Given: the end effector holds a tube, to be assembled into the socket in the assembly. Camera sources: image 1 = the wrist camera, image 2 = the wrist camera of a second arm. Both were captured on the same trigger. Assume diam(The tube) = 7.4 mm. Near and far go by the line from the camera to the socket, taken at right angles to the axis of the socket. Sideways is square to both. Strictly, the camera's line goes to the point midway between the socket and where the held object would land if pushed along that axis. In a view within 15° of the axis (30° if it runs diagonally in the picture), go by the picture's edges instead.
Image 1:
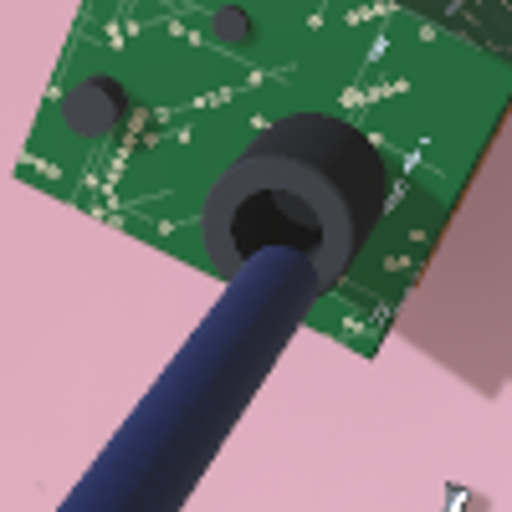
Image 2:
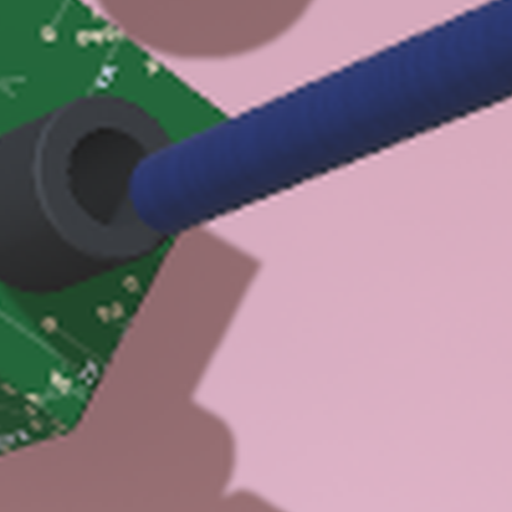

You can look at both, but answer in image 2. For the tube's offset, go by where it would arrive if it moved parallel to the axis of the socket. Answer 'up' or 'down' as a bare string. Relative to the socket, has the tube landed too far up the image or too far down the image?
down
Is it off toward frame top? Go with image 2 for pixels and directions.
No
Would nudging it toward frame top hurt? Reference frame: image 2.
No
